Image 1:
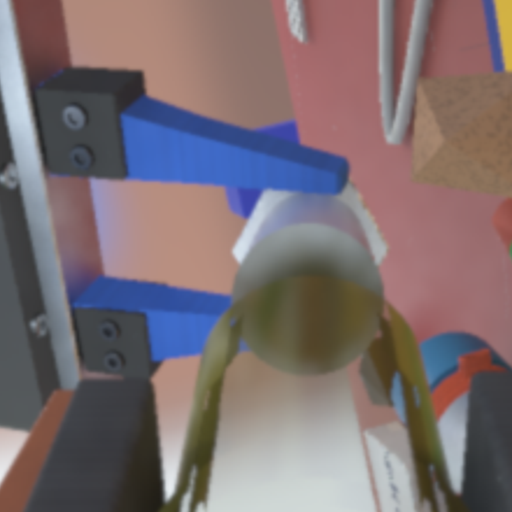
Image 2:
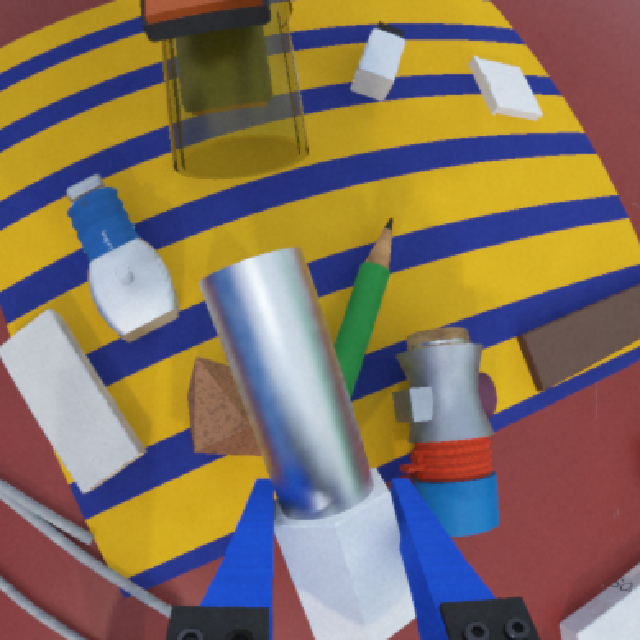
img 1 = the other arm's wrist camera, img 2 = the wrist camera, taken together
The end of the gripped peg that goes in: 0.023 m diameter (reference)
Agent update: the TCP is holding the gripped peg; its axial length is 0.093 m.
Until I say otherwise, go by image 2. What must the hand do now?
Tilt the gripped peg's rear end 12° left, pivoting on its tip. Move the gripped peg 0.9 mm right. Then push it straight in.
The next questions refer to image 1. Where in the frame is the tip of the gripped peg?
(307, 301)
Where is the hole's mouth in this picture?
(311, 382)
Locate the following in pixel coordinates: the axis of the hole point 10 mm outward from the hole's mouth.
(310, 349)
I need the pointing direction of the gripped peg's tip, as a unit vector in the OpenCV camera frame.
[-0.04, 0.34, -0.94]
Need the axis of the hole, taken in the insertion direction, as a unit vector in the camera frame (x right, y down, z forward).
[-0.02, 0.53, -0.85]
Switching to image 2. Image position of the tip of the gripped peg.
(250, 265)
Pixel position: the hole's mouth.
(241, 159)
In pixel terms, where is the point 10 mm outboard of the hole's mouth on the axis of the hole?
(246, 200)
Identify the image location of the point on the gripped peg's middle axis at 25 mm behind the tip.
(287, 372)
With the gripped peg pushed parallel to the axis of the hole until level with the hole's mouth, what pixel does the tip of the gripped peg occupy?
(236, 159)
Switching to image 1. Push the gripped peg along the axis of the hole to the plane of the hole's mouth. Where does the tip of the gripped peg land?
(308, 376)
